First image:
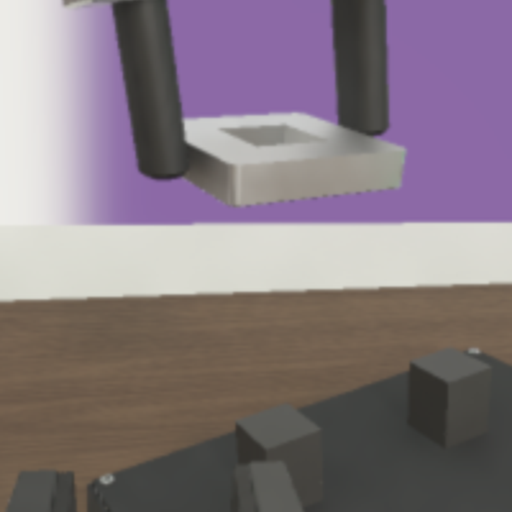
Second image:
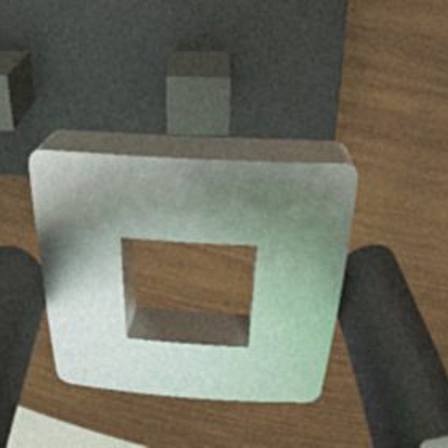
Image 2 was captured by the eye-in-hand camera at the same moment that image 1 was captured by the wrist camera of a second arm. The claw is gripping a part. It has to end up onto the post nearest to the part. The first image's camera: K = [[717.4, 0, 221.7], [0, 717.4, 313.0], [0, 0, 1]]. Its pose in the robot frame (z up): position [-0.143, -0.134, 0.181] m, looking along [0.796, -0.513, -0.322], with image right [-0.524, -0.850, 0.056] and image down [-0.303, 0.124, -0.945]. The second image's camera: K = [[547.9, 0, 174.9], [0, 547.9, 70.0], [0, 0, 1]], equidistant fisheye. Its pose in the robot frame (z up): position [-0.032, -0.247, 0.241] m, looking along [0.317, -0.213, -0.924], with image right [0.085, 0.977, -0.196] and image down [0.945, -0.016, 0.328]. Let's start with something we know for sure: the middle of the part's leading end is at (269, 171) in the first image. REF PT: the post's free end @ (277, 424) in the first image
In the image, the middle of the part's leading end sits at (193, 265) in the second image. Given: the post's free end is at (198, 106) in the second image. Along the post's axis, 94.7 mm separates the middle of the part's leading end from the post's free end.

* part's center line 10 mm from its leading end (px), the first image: (271, 139)
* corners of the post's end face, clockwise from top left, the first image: (234, 420), (287, 402), (321, 429), (266, 449)
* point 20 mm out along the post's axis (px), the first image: (274, 377)
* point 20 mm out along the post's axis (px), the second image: (197, 130)
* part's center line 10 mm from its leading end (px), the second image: (188, 292)
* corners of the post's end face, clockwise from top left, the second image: (166, 76), (230, 77), (228, 135), (167, 134)
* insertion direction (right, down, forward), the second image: [0.05, -0.33, 0.94]
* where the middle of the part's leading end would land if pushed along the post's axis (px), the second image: (197, 97)
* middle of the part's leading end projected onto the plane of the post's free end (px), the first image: (282, 429)
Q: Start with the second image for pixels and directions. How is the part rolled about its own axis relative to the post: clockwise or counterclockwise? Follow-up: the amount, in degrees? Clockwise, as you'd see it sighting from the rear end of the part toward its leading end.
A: counterclockwise, 0.1 degrees
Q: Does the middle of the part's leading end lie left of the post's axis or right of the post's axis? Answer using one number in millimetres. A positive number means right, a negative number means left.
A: -0.1
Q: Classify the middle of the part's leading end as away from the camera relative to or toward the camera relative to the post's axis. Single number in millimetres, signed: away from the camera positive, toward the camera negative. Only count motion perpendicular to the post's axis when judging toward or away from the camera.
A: -3.8
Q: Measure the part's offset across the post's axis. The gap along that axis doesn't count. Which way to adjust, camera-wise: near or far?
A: Far.
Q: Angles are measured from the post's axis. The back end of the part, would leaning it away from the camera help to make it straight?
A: Yes
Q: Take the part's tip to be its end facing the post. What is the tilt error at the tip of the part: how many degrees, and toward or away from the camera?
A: 5.9° away from the camera
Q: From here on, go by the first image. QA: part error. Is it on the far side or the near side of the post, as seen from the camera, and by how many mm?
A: Near side, 3.3 mm
